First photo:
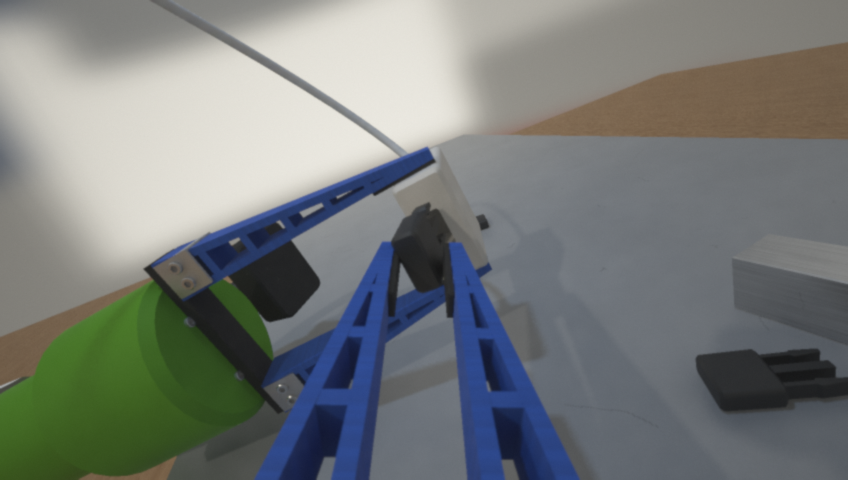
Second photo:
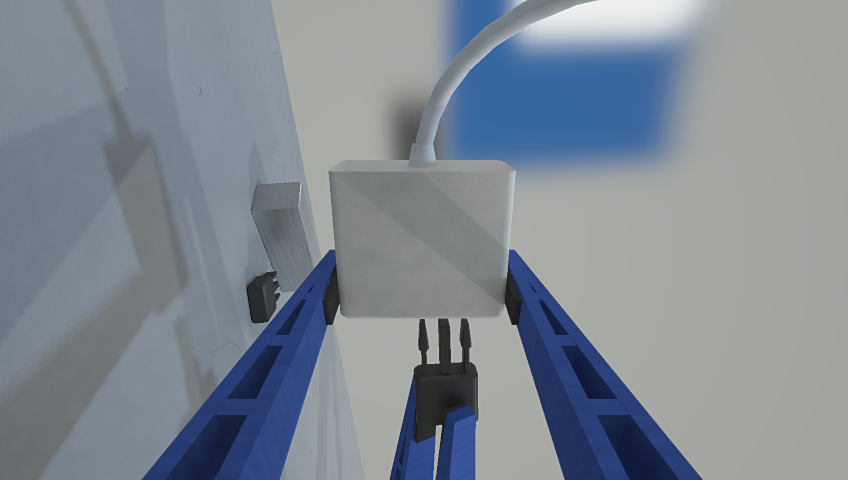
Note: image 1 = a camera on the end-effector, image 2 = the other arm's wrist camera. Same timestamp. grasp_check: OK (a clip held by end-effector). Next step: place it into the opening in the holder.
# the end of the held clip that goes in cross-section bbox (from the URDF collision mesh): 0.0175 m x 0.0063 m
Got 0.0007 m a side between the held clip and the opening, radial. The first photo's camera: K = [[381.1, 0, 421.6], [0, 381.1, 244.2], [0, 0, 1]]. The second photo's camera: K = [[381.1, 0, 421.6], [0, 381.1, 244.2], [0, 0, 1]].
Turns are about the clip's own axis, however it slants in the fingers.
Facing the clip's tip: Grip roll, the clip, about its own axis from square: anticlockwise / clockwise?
Clockwise

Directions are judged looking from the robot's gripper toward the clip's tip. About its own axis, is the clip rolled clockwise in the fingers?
No

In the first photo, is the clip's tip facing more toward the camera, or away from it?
Away
